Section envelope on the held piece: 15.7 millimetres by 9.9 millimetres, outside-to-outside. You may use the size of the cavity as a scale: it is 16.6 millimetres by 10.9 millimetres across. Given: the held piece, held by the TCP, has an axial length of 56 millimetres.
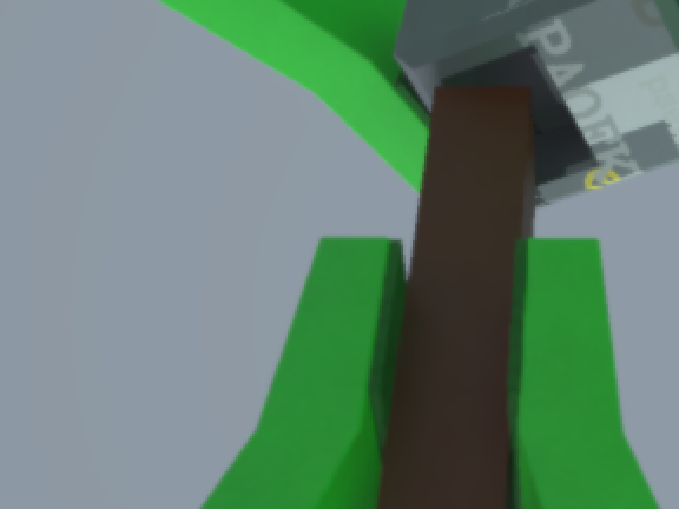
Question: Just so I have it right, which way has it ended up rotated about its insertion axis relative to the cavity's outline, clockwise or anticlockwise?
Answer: Clockwise
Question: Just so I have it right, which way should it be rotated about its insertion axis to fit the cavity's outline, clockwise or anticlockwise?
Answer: Anticlockwise
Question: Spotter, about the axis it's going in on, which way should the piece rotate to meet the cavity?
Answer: Counterclockwise
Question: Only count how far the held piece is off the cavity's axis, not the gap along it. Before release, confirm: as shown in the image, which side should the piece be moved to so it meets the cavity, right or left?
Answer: Right
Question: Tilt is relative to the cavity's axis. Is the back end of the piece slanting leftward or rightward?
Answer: It slants rightward.
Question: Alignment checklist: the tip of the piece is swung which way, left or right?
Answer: left
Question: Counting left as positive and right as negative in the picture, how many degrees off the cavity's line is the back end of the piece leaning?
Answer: -1.7°
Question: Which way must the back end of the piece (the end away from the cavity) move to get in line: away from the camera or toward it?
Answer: Toward it
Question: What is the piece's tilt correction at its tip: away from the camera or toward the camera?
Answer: The tip needs 2.7° away from the camera.
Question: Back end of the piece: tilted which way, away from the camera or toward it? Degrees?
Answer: Away from the camera, 2.7°
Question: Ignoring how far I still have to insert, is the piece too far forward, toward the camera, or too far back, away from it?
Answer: It's too far back.
